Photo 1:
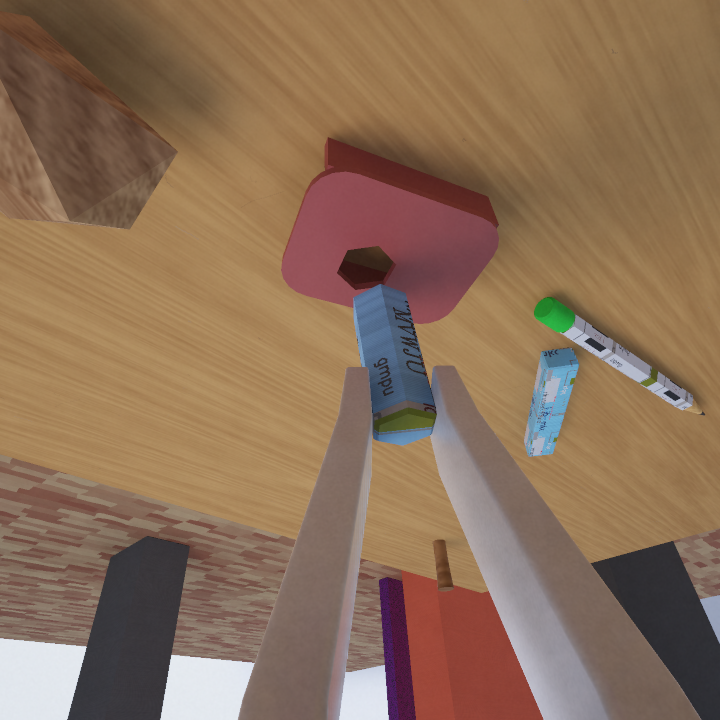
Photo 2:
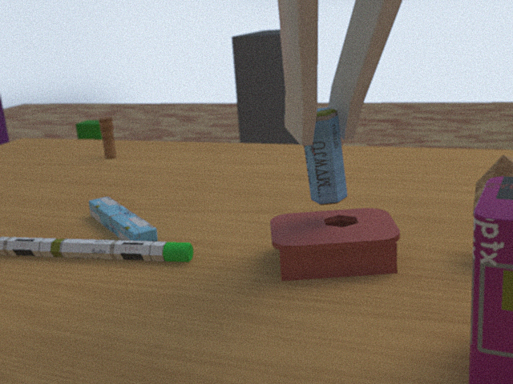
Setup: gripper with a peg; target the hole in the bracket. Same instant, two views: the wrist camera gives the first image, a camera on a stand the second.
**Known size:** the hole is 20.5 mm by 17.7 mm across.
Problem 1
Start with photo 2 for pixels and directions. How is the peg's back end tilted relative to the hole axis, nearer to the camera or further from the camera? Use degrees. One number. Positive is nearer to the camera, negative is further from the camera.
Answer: 1
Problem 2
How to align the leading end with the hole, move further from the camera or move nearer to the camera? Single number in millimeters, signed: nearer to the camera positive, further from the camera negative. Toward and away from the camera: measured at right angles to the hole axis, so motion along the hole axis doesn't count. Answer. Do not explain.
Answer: 3
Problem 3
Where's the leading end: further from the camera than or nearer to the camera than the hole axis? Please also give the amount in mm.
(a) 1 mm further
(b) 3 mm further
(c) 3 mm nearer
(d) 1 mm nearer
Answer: b
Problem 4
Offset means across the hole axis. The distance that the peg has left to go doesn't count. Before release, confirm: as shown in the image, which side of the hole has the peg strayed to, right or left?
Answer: Left
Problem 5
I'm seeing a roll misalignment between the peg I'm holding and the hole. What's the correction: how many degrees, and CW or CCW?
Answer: 22° CW
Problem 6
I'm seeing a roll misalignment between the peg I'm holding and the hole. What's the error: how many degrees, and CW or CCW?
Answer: 22° CCW
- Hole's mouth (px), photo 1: [366, 268]
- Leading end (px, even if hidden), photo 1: [378, 303]
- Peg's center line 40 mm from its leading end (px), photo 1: [399, 402]
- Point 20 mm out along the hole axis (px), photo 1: [370, 310]
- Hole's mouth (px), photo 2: [340, 220]
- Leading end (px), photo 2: [329, 199]
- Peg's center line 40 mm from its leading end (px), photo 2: [320, 128]
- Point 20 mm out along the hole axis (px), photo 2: [339, 185]
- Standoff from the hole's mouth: 11 mm
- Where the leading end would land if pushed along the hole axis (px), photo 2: [330, 219]
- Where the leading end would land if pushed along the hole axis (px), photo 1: [376, 281]
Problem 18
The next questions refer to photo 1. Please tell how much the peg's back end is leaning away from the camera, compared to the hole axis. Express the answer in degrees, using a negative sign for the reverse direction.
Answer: 2
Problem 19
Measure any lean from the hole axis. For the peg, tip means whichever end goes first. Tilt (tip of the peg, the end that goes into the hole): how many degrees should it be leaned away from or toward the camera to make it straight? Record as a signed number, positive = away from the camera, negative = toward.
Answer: 2°
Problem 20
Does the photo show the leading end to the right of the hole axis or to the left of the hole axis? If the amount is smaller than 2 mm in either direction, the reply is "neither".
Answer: Right
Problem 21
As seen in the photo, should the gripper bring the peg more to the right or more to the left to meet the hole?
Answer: It should bring it more to the left.
